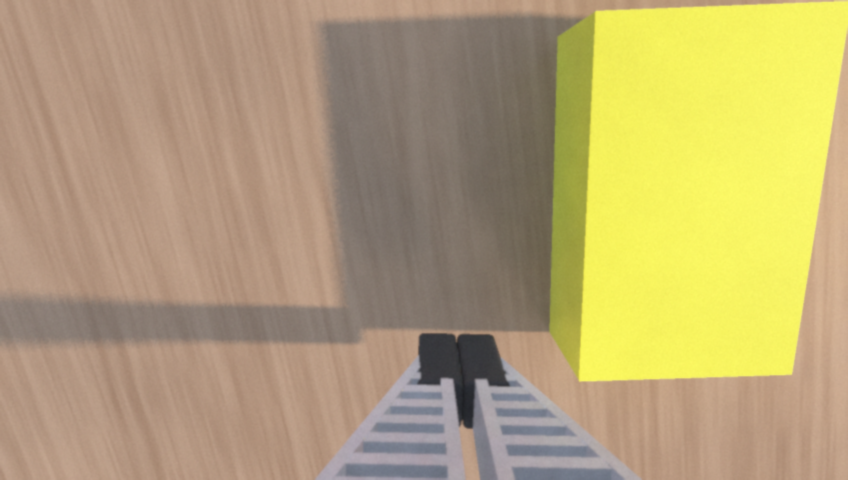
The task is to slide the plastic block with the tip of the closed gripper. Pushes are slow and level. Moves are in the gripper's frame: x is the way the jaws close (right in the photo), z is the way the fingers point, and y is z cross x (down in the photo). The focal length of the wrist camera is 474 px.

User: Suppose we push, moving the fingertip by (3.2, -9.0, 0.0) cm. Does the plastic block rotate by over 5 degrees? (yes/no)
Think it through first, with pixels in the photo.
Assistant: The push goes from (455, 353) to (607, 1).
In the photo, it goes mostly up.
The center of mass is at (670, 199). Projected to the push's height, it's at (675, 201).
The push's line passes left of the center of mass.
Pushing up, left of the center of mass, turns it clockwise.
Answer: yes
